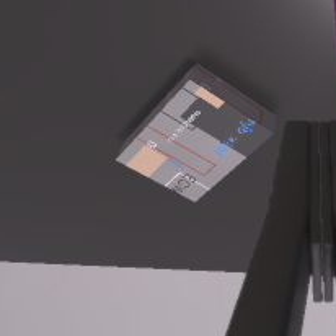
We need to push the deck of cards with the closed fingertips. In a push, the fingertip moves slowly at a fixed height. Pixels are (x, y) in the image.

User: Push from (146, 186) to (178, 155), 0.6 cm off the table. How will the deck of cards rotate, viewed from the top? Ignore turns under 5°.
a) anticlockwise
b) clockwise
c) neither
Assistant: c
